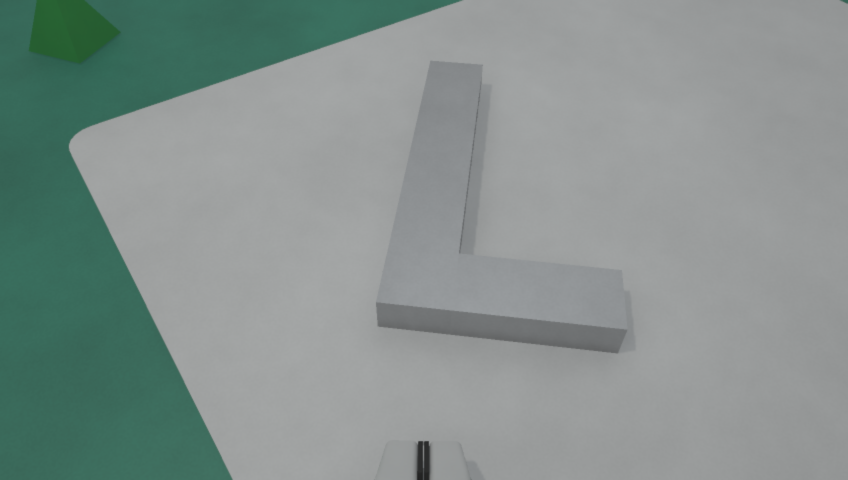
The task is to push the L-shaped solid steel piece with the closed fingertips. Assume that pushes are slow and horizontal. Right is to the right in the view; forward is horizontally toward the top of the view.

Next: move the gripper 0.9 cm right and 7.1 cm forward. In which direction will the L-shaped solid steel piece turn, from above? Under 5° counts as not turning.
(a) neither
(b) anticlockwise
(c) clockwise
a

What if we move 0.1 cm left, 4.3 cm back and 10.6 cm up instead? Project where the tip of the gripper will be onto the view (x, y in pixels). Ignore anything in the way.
(417, 433)

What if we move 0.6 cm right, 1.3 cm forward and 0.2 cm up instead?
(445, 419)
